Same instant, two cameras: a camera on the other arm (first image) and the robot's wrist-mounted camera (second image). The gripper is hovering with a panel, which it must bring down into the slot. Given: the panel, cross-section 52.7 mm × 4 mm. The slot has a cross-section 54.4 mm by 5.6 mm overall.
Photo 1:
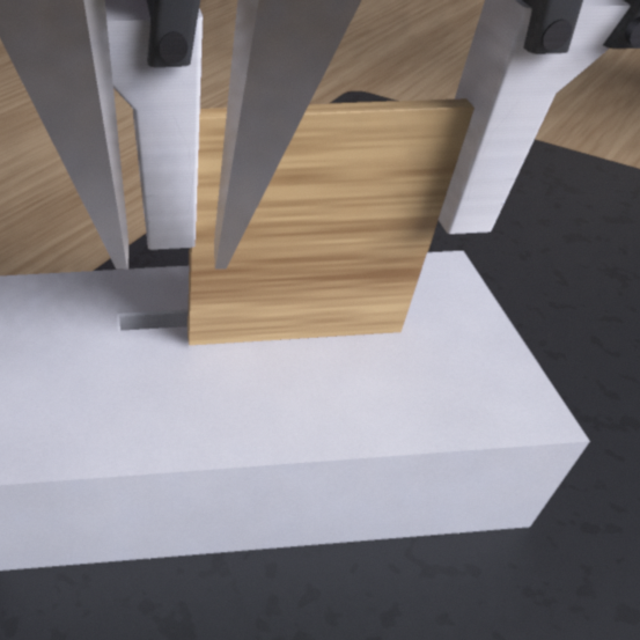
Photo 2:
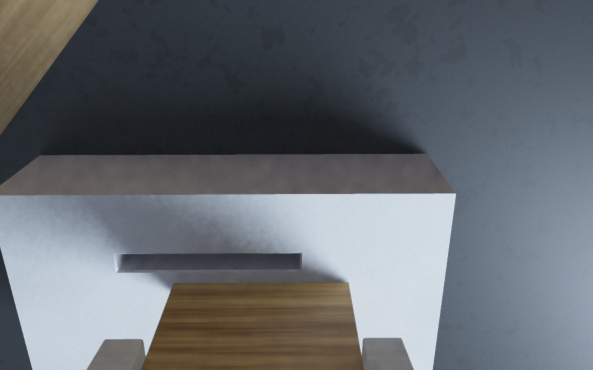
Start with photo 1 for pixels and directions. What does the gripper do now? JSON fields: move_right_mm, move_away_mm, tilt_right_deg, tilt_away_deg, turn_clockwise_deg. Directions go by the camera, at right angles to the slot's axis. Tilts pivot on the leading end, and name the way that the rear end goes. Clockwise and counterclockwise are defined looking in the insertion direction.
{"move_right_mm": -17.2, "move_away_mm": 4.5, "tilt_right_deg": 0, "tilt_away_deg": 0, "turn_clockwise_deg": 0}
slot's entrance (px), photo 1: (226, 315)
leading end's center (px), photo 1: (294, 334)
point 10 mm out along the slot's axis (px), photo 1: (229, 283)
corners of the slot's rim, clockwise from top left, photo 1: (119, 314), (329, 302), (334, 316), (120, 329)
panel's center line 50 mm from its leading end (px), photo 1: (329, 136)
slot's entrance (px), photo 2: (208, 262)
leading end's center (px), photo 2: (261, 287)
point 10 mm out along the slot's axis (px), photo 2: (202, 282)
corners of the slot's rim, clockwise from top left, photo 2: (114, 255), (300, 254), (300, 270), (117, 271)
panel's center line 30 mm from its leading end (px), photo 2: (254, 357)
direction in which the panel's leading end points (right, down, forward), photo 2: [-0.01, -0.39, 0.92]
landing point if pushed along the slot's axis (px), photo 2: (261, 287)
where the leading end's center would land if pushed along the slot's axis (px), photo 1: (294, 334)
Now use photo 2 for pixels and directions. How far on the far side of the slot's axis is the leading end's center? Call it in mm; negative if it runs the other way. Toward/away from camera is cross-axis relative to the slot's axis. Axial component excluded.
5.5
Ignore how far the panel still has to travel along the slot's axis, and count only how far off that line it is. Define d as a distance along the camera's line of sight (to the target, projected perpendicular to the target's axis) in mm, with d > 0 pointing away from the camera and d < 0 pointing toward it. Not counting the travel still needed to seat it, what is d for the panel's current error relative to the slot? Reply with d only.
5.5
